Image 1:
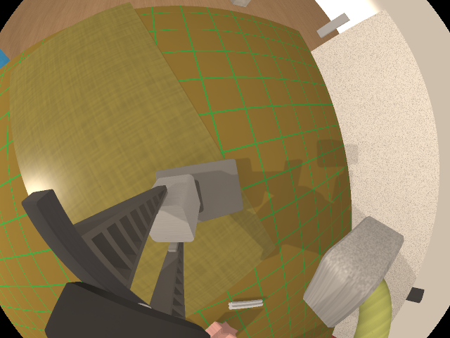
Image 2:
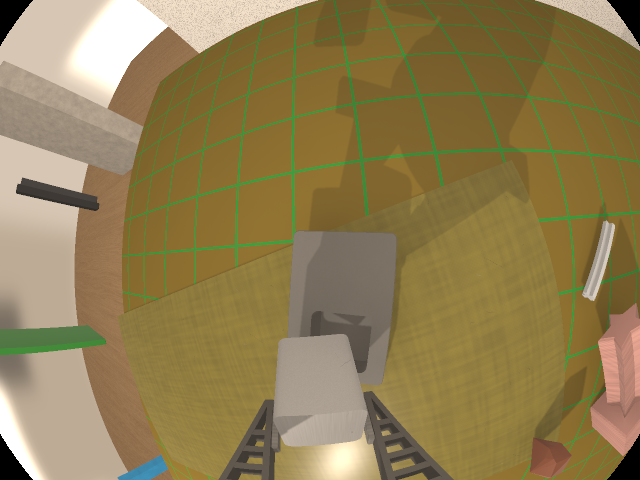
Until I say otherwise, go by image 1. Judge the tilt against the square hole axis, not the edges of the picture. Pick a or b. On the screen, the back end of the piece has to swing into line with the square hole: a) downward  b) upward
b

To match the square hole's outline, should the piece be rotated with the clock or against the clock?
with

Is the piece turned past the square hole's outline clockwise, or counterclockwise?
counterclockwise

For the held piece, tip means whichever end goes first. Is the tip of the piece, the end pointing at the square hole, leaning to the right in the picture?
Yes

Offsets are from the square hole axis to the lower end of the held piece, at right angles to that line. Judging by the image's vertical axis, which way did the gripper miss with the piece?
Up

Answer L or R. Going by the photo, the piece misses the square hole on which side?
L
